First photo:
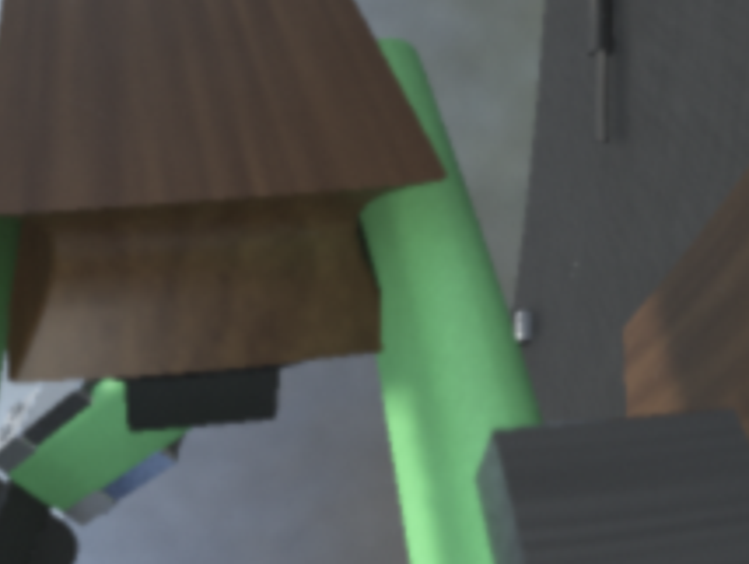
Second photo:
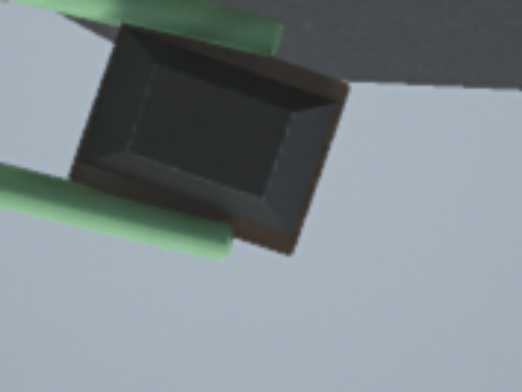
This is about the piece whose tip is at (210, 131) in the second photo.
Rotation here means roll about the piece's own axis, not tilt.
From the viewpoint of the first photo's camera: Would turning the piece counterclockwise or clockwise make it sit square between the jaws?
Clockwise
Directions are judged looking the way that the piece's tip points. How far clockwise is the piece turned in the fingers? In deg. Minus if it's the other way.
-6
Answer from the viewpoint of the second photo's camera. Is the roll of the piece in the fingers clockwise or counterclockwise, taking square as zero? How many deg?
6° clockwise
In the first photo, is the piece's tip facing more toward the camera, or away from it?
Away
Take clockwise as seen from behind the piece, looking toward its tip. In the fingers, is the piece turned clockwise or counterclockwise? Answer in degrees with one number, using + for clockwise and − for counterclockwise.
-6
